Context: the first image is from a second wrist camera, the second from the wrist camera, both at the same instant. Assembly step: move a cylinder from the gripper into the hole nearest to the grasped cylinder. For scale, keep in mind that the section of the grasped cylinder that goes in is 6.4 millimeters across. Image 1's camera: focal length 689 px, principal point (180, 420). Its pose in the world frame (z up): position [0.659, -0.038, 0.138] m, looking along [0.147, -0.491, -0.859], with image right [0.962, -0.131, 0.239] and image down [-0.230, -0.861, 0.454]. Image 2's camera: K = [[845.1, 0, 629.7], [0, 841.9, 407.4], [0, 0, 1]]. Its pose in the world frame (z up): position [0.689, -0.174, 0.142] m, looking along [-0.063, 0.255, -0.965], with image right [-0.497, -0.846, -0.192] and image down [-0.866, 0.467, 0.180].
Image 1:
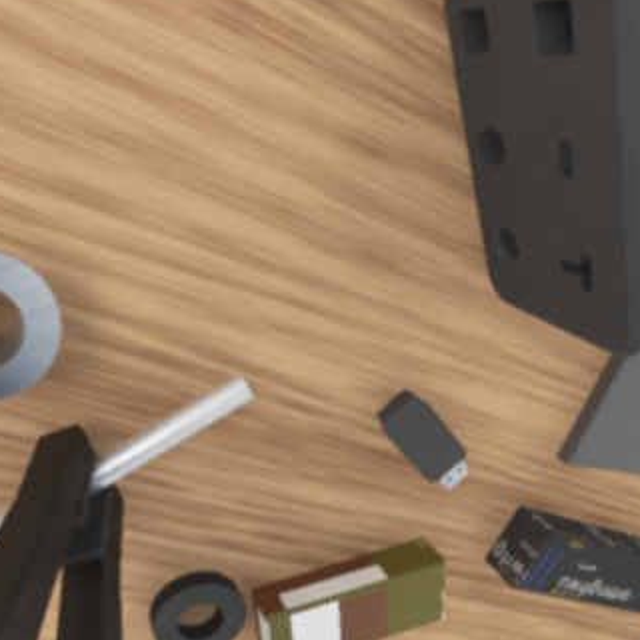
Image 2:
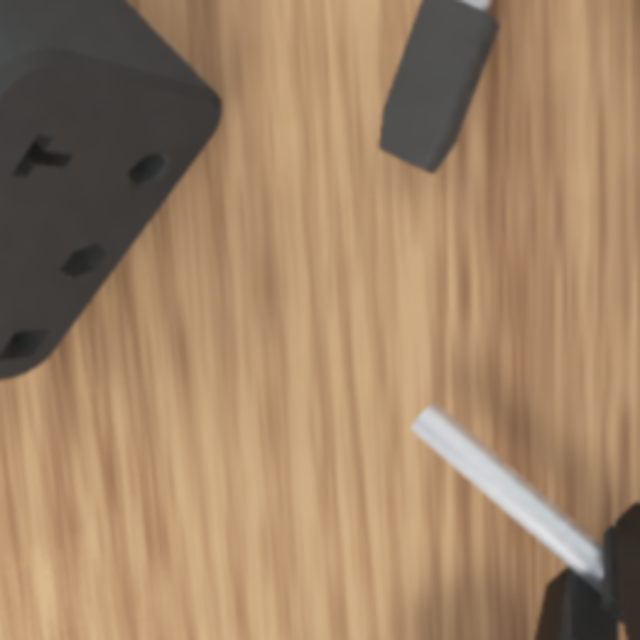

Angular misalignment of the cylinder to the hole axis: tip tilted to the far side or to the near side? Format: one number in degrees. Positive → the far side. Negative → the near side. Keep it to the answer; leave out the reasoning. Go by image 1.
-3

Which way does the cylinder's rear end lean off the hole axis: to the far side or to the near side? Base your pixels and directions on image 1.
Far side

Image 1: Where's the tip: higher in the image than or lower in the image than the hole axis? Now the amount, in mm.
Lower, 2 mm

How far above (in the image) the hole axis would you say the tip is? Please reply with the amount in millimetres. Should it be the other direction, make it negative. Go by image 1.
-2

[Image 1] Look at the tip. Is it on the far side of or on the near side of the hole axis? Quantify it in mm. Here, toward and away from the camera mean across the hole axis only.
Far side, 3 mm

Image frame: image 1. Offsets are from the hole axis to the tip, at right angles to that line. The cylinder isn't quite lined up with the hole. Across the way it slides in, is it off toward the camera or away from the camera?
away

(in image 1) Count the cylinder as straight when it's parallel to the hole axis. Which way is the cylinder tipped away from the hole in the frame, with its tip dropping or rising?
rising
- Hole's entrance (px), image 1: (505, 244)
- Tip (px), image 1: (245, 385)
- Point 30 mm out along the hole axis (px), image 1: (380, 306)
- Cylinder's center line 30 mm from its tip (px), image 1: (127, 456)
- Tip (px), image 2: (424, 416)
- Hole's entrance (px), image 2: (149, 171)
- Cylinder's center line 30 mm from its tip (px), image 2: (556, 530)
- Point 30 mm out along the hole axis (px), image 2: (271, 295)
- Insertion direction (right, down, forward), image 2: [-0.70, -0.72, 0.01]
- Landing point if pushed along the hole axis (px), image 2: (168, 155)
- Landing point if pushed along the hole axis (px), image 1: (502, 258)
